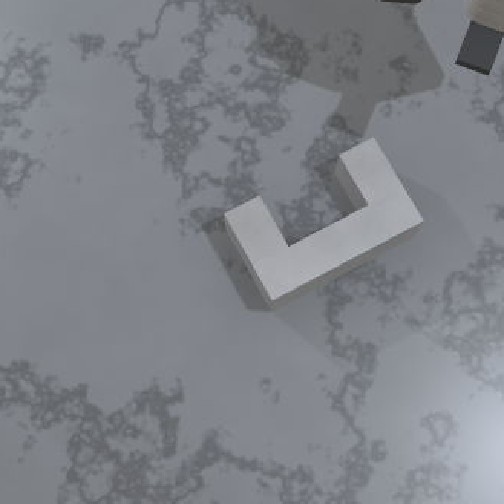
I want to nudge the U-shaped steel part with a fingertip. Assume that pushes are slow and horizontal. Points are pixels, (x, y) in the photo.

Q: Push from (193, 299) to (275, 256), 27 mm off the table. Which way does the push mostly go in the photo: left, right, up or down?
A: right

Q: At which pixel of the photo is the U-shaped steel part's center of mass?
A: (326, 233)

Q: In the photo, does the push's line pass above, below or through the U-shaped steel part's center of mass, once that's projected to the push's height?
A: Through it

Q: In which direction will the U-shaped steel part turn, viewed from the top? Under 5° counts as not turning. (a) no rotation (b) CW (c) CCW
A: a
